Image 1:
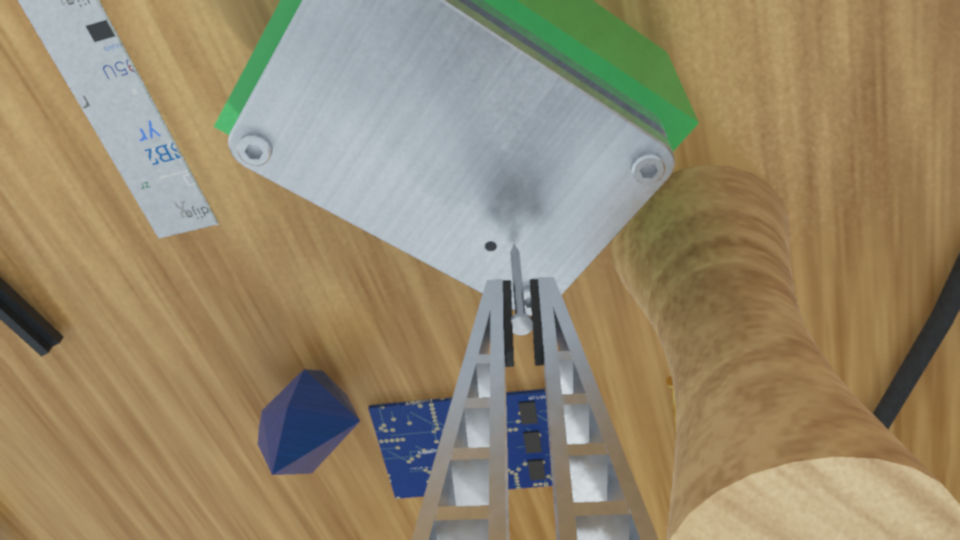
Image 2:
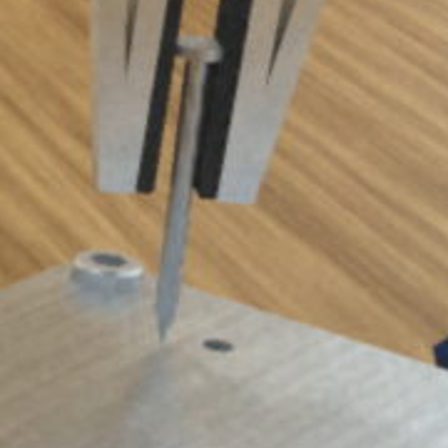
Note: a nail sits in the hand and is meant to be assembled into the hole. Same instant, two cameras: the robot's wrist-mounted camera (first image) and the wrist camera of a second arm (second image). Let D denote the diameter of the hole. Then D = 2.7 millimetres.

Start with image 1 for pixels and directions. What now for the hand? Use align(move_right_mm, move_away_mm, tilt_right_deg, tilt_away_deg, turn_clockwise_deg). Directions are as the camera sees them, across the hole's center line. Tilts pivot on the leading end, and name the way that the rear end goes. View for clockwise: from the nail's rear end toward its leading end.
align(-4.9, 0.5, -2, 0, 0)
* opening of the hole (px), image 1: (490, 246)
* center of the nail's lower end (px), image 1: (514, 244)
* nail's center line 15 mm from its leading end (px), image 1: (518, 287)
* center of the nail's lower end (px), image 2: (162, 340)
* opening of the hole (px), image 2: (218, 345)
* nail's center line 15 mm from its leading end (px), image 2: (182, 176)
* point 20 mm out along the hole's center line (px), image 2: (254, 126)
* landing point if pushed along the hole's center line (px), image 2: (161, 341)
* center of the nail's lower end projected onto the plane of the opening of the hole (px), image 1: (514, 244)
